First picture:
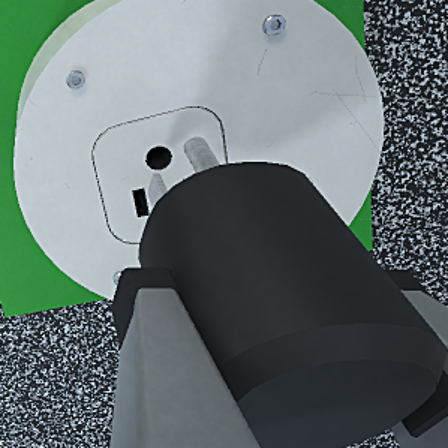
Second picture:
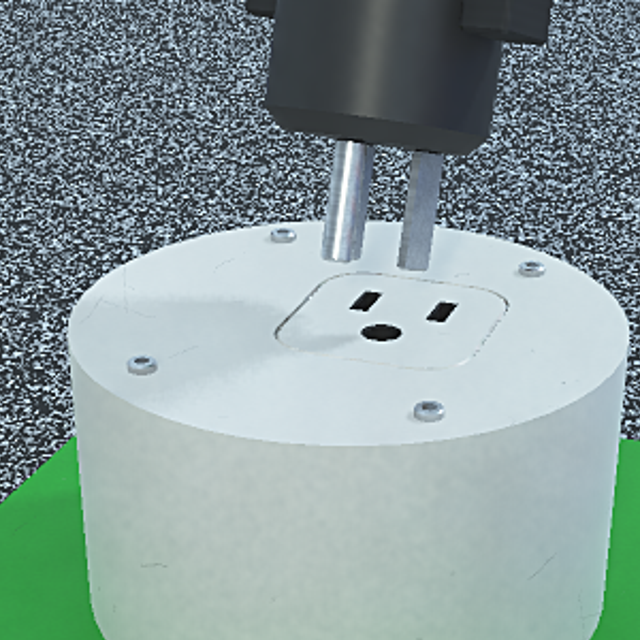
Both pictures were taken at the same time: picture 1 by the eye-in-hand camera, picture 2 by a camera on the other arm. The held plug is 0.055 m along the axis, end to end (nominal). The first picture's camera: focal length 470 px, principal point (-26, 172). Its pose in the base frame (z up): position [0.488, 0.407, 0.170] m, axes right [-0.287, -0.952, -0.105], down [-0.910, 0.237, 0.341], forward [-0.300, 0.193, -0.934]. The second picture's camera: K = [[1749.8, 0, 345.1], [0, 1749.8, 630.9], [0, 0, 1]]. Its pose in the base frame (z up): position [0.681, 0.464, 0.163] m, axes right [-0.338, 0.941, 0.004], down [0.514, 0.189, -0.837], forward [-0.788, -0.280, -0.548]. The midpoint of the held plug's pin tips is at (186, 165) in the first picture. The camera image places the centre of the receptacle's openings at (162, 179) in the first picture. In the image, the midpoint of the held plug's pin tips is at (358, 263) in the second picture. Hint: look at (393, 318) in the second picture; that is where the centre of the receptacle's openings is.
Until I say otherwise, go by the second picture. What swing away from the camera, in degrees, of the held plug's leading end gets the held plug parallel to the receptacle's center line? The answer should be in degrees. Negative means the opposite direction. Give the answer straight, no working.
19

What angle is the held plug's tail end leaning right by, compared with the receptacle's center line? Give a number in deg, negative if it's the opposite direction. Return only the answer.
7

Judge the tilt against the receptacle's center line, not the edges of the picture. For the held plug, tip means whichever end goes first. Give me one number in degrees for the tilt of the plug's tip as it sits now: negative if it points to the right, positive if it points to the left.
+7°

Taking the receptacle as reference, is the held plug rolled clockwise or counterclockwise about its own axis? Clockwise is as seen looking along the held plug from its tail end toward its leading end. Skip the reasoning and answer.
Clockwise

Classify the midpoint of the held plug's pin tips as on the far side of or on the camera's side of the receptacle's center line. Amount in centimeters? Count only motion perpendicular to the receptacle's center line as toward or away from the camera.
0.56 cm to the camera's side

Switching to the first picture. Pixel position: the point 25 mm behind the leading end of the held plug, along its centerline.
(231, 249)

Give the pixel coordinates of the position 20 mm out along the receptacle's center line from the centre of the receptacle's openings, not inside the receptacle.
(187, 212)

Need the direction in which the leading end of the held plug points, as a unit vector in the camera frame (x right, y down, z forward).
[0.01, -0.64, 0.77]

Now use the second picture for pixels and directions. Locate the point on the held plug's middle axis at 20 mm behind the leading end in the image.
(377, 126)

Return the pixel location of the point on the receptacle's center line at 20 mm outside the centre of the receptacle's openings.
(396, 194)

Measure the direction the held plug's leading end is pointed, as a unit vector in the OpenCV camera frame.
[-0.13, 0.96, 0.25]

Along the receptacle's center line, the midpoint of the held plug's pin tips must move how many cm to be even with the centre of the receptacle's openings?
1.12 cm

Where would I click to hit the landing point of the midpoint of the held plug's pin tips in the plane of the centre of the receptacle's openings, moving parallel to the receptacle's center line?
(358, 332)

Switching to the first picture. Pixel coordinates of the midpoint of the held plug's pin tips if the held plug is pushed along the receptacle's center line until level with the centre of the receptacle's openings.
(172, 150)

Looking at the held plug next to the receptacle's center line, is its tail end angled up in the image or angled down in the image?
Down

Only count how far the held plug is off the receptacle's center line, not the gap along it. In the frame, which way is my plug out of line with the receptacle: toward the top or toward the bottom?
top

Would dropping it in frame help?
Yes
